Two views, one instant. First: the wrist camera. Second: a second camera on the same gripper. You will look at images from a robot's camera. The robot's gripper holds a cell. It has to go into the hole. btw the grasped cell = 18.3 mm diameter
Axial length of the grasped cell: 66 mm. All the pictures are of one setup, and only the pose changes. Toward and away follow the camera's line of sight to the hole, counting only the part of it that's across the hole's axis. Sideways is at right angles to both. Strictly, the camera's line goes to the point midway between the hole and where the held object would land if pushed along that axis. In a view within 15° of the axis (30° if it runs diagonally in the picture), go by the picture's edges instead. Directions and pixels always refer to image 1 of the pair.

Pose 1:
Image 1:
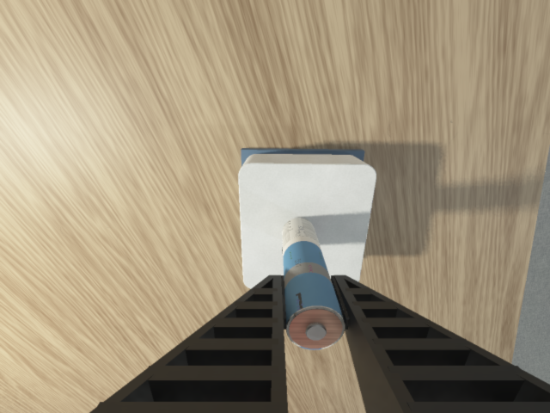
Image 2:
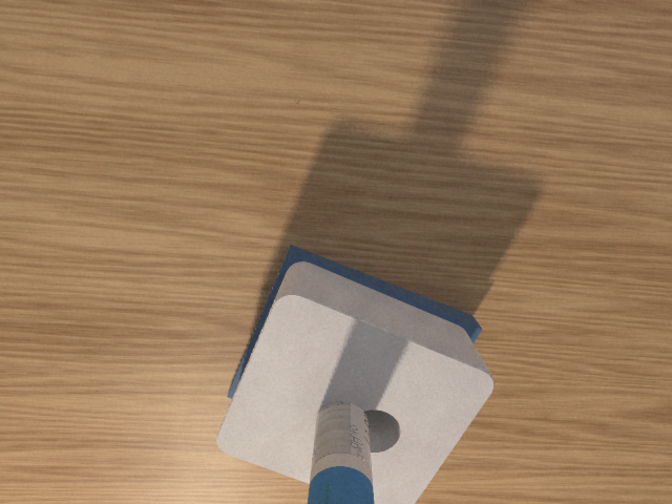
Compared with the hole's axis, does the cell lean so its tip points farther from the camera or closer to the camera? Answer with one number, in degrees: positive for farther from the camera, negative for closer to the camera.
0.1
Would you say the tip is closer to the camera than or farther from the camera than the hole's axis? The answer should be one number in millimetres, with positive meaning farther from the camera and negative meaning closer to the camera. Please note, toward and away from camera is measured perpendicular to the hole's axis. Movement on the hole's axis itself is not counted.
-11.9
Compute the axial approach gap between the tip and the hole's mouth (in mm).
0.6 mm

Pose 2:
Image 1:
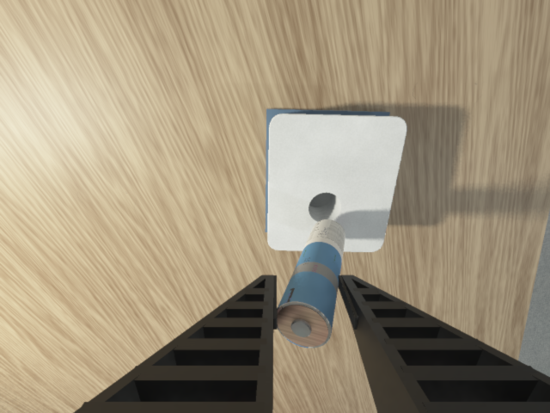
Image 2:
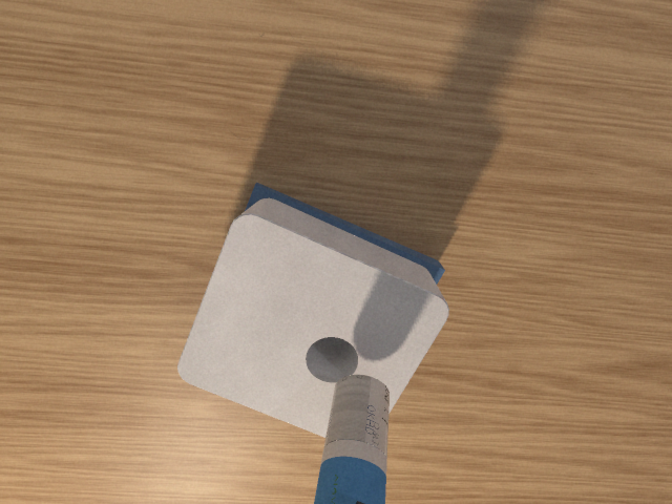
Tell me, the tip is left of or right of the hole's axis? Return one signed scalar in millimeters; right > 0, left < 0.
-4.6
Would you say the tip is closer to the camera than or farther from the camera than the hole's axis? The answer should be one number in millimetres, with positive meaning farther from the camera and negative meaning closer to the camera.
10.1
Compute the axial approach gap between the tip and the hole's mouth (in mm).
11.4 mm
